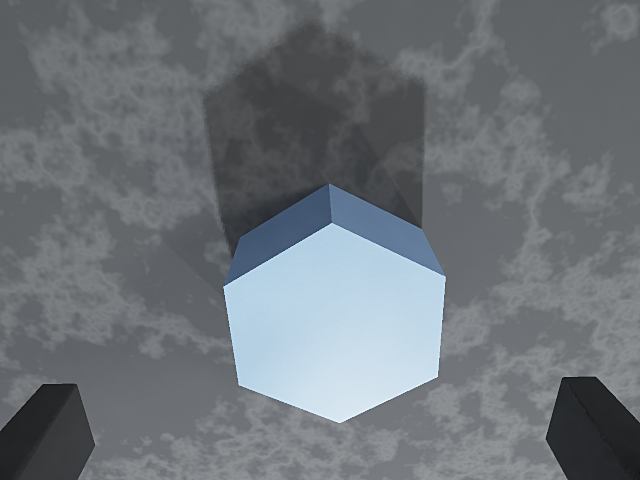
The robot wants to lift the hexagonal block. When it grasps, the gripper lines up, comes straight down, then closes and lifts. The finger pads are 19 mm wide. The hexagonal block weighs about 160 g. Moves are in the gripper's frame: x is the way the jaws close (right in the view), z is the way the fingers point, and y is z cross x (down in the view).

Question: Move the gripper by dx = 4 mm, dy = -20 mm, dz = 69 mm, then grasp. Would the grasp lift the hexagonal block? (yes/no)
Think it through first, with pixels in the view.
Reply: Open fingertips: (175, 215) and (485, 211)
Their height above the table: 22 mm
Way in: clear.
The fingers overlap it by 16 mm from their tips.
They meet a corner or a slope.
That's too steep for friction to hold.
Answer: no

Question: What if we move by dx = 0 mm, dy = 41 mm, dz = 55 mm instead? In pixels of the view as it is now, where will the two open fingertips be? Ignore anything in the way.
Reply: (176, 383) and (463, 379)

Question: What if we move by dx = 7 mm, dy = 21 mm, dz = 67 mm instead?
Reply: (196, 319) and (479, 316)

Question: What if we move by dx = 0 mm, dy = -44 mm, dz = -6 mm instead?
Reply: (16, 254) and (618, 246)

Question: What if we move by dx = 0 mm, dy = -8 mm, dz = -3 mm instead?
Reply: (72, 399) and (566, 392)

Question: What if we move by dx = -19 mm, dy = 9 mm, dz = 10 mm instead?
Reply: (35, 413) and (452, 407)

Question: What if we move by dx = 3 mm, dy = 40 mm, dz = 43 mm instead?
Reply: (175, 406) and (480, 402)

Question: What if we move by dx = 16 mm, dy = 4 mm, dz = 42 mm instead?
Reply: (200, 322) and (540, 318)

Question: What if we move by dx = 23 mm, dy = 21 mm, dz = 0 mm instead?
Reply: (199, 479) and (627, 473)
